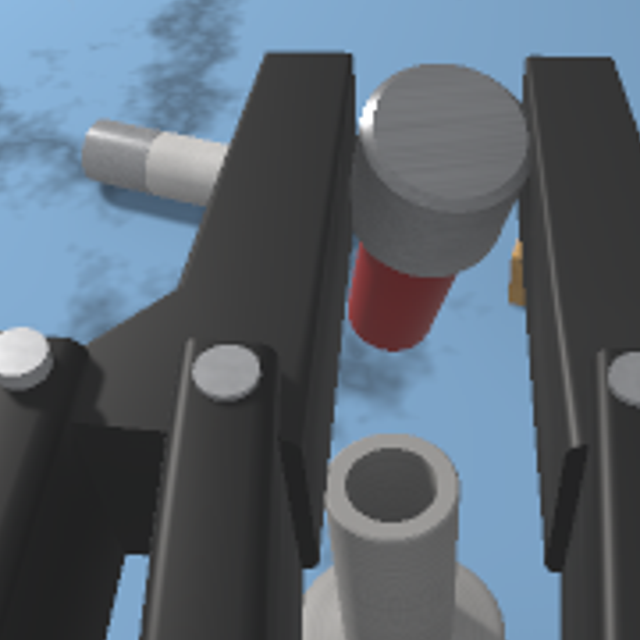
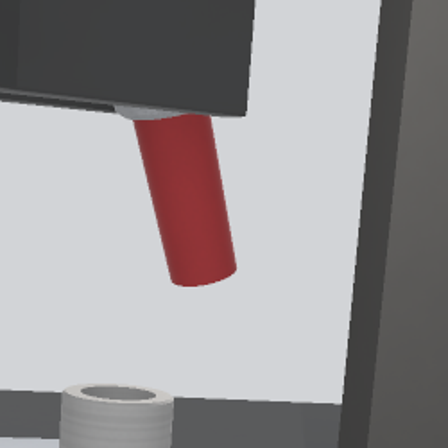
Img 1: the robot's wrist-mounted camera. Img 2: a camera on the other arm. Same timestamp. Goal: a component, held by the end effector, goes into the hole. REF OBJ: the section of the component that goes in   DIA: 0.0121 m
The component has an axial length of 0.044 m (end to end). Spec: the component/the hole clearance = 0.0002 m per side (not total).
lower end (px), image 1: (390, 311)
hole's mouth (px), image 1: (391, 484)
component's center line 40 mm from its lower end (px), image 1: (442, 153)
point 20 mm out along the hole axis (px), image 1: (388, 394)
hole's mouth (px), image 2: (118, 393)
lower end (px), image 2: (203, 273)
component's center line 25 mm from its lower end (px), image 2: (173, 126)
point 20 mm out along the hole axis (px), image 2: (125, 272)
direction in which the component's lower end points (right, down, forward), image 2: [0.16, 0.87, 0.47]
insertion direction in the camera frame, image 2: [-0.09, 0.98, 0.20]
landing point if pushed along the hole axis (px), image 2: (195, 393)
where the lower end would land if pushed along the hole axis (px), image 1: (393, 406)

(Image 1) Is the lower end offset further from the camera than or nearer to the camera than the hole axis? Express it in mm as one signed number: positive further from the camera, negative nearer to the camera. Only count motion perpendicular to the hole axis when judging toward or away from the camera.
13.7

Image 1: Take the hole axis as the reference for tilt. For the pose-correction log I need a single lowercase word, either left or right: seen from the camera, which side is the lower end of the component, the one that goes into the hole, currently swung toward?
left

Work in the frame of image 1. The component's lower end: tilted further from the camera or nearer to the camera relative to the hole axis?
further

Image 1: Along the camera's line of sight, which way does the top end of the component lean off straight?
Toward the camera

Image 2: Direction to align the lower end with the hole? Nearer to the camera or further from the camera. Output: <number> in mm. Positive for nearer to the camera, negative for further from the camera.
4.9
